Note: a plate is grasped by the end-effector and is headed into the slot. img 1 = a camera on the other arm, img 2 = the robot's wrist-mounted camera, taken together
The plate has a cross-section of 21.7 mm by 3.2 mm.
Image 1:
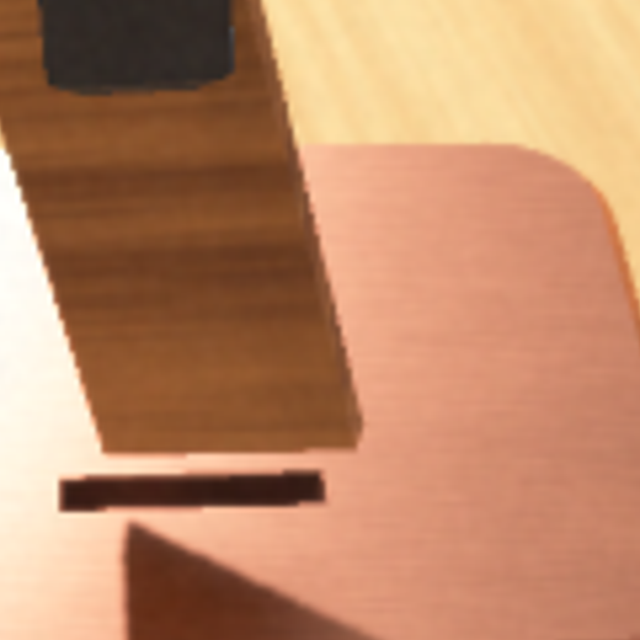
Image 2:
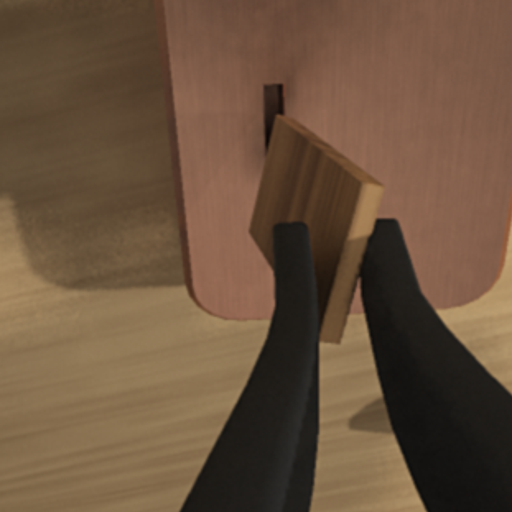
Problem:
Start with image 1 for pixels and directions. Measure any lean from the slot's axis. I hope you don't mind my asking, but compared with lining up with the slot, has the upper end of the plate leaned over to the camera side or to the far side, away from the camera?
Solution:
Far side
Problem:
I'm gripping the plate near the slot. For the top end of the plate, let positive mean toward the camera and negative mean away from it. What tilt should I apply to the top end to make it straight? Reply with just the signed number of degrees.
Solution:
8.4
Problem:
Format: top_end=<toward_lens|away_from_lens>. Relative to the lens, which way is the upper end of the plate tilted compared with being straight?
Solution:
top_end=away_from_lens
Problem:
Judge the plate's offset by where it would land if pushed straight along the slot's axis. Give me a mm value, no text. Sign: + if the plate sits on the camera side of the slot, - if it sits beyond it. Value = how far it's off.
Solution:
1
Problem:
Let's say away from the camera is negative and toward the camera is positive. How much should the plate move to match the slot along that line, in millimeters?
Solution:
-1 mm
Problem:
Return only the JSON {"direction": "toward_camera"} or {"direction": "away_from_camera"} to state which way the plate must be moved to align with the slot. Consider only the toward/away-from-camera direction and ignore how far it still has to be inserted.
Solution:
{"direction": "away_from_camera"}
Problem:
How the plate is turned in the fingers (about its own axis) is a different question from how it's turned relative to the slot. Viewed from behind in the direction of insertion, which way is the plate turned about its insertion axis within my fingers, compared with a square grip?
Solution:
Clockwise
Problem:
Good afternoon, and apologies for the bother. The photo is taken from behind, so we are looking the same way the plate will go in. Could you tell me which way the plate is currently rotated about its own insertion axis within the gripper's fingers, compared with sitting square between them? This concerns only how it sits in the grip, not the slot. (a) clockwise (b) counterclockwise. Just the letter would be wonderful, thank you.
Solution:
a
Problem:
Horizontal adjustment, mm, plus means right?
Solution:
-3 mm
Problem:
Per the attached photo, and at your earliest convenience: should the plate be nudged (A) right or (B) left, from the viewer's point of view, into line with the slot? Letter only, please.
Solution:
B
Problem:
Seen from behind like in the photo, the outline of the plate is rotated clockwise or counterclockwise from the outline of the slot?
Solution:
clockwise
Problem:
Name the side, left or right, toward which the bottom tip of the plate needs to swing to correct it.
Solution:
left
